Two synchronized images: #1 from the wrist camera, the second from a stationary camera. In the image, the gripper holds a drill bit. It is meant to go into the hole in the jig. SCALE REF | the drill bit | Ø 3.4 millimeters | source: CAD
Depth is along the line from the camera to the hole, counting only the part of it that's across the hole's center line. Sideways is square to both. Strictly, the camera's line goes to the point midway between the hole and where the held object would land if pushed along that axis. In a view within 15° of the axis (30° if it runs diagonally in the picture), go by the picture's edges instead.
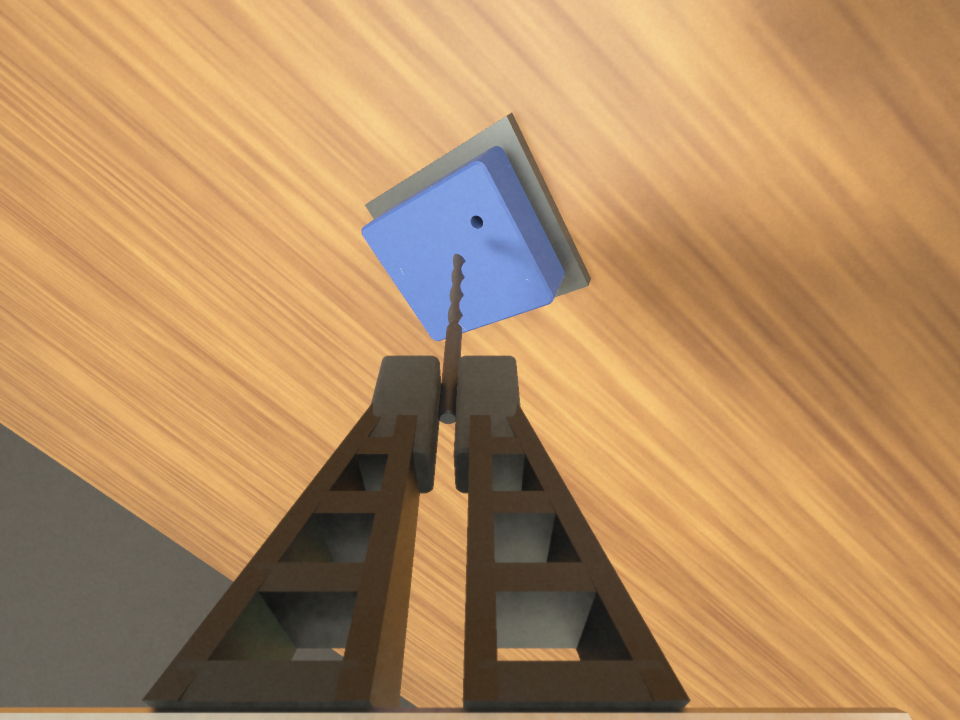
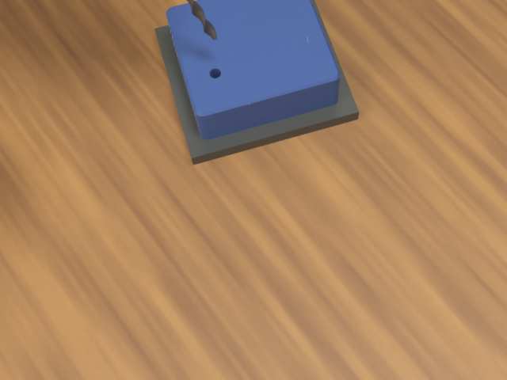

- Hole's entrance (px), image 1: (476, 222)
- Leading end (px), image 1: (459, 257)
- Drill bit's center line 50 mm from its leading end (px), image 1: (450, 383)
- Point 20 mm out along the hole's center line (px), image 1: (449, 251)
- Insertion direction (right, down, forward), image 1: [0.35, -0.59, 0.73]
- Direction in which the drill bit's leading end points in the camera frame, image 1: [0.00, -0.64, 0.77]
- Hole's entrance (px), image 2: (215, 73)
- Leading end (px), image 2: (213, 37)
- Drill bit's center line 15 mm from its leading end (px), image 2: (193, 5)
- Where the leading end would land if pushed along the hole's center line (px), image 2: (218, 62)
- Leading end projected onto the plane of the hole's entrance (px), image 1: (478, 236)
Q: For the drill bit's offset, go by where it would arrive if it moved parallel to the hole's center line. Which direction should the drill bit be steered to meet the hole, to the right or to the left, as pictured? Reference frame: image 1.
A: It should be steered to the left.
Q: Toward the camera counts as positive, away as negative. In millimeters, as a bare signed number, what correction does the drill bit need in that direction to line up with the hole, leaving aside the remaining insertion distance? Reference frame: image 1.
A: 3.2
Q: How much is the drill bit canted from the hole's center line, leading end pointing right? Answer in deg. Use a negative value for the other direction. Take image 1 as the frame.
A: -16
